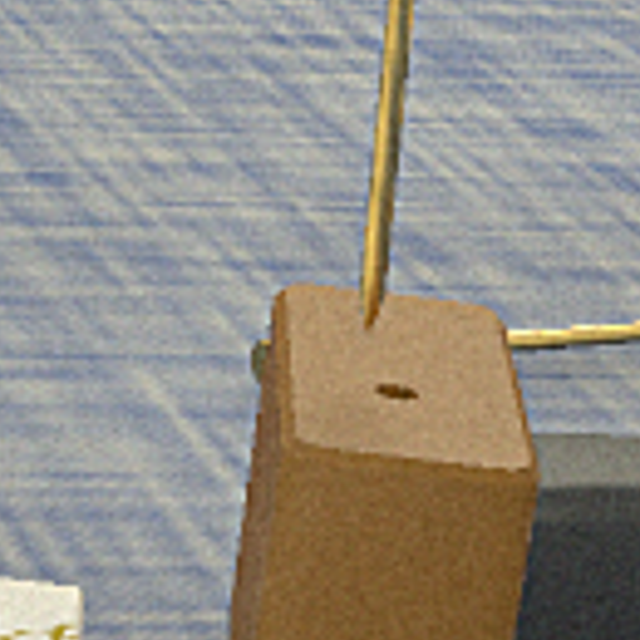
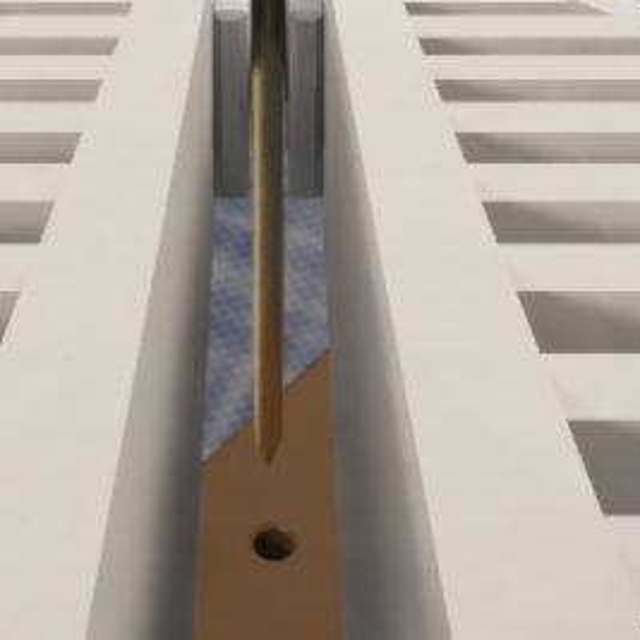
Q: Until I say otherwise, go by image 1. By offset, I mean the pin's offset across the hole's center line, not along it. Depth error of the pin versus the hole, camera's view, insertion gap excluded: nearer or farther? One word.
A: farther

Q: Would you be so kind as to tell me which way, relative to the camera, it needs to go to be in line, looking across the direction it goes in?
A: Toward the camera

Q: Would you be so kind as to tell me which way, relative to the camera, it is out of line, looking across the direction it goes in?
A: Away from the camera

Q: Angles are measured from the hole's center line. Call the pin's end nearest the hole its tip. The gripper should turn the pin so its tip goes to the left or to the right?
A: So the tip goes to the left.

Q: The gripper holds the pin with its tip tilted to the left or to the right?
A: The tip is tilted to the right.

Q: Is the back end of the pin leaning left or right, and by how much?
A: Left, 3°

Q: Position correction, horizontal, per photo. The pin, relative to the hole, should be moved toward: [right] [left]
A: Right

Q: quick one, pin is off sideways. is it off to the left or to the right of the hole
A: to the left
